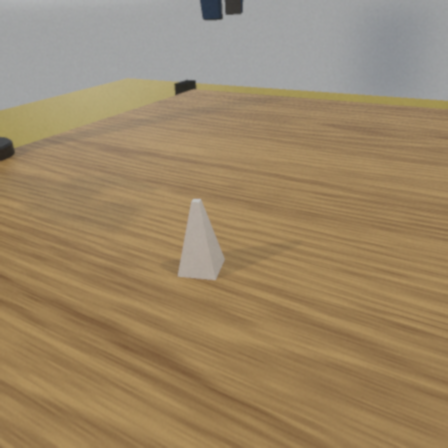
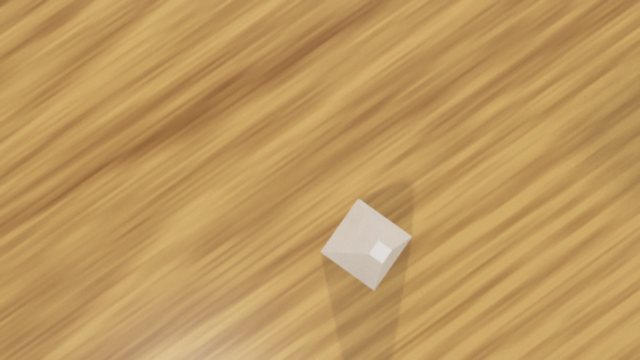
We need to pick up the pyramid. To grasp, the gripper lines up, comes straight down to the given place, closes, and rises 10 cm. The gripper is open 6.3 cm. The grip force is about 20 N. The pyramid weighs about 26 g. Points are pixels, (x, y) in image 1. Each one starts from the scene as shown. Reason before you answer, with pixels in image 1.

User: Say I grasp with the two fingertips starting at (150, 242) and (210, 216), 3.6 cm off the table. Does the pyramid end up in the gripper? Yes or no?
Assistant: Way in: clear.
The fingers overlap it by 2.1 cm from their tips.
They meet a corner or a slope.
That's too steep for friction to hold.
Answer: No

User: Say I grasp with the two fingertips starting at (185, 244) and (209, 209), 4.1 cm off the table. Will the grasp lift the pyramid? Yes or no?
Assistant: Way in: clear.
The fingers overlap it by 2.3 cm from their tips.
Width at the pads: 1.5 cm
Once gripped, the pads press on it about 10° from head-on.
Weight: about 26 g
Center of mass: (200, 248), 0.0 cm horizontally from the middle of where it's gripped
The pads can hold that.
Answer: Yes
